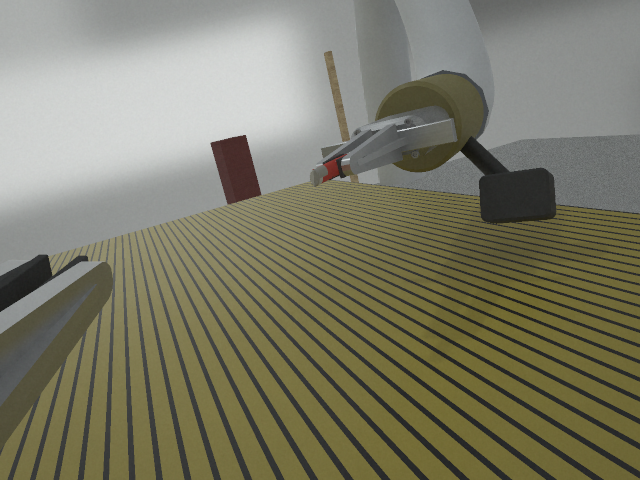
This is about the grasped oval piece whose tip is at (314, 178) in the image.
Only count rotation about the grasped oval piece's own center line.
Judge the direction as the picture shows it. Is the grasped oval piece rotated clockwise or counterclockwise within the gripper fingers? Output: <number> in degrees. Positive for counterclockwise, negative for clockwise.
-12.6
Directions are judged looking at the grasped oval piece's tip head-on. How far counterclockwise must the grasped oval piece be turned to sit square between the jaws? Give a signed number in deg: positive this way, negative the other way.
12.6
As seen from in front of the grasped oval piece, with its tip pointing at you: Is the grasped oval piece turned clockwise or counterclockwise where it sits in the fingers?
clockwise
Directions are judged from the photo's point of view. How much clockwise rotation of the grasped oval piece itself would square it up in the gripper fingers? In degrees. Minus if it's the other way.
-12.6
